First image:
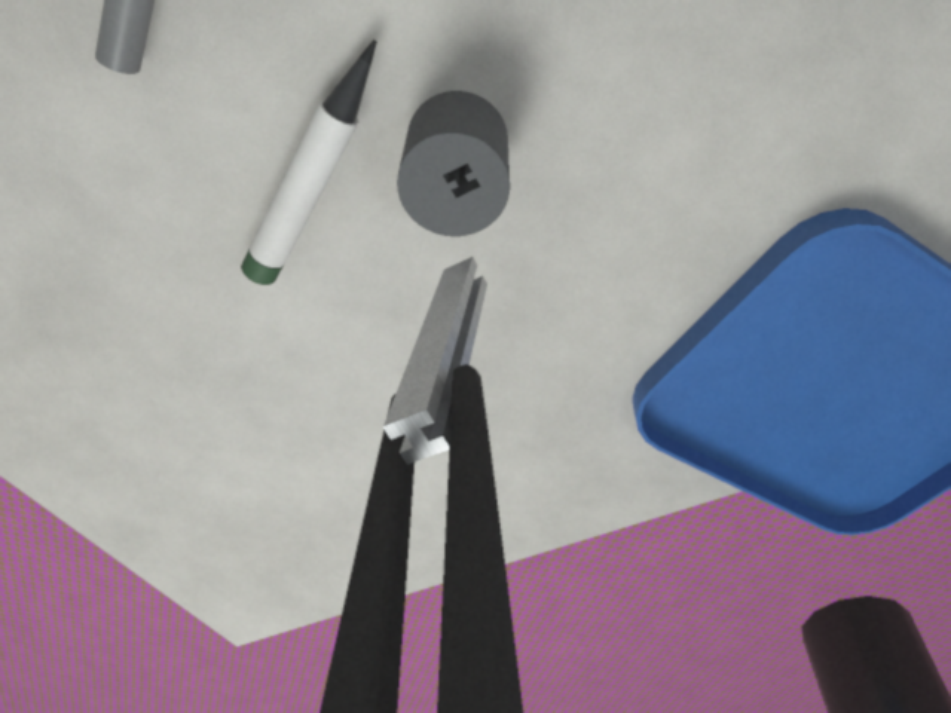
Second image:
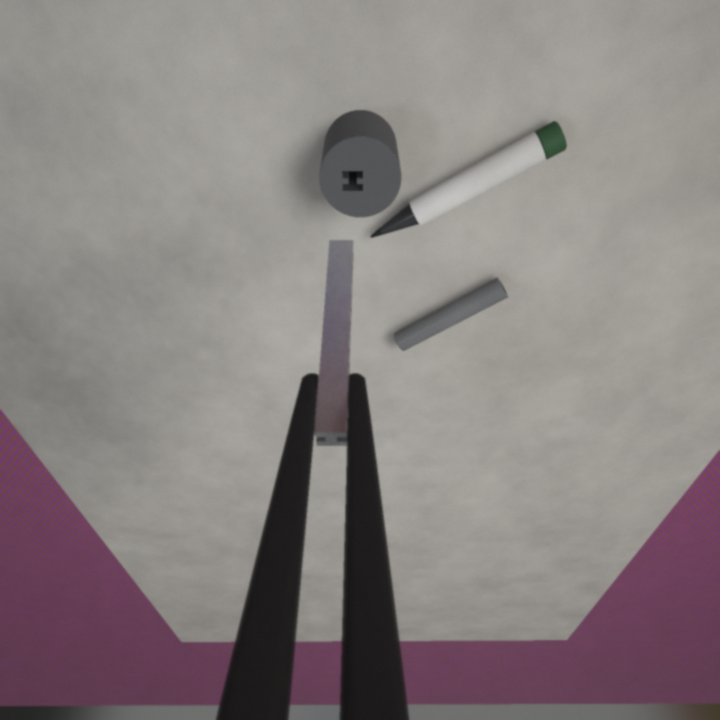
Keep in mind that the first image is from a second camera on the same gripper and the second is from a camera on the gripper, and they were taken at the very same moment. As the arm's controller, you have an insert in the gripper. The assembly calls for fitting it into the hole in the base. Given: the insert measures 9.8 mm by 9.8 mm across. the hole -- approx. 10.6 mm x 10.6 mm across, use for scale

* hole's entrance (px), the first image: (461, 180)
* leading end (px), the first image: (465, 276)
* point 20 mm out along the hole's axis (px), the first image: (459, 206)
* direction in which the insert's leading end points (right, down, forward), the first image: [0.10, -0.46, 0.88]
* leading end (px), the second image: (341, 249)
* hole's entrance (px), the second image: (352, 181)
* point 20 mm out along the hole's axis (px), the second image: (352, 198)
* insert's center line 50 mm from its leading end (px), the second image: (336, 346)
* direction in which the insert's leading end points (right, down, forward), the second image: [0.02, -0.82, 0.57]
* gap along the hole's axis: 68.0 mm
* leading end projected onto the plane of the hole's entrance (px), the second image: (345, 181)
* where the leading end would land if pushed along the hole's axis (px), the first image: (470, 176)
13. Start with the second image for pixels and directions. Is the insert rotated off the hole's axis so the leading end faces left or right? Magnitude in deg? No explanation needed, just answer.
0°
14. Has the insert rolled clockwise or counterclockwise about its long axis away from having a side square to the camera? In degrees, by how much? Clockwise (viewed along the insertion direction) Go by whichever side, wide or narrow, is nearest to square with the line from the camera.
counterclockwise, 4°
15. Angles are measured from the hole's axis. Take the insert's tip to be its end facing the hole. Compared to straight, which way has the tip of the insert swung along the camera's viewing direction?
Toward the camera
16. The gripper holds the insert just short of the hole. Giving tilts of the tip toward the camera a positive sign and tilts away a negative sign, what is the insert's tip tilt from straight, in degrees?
+12°
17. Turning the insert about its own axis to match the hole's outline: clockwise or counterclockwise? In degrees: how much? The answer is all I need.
0°
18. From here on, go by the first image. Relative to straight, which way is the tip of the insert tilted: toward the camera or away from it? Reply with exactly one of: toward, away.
away
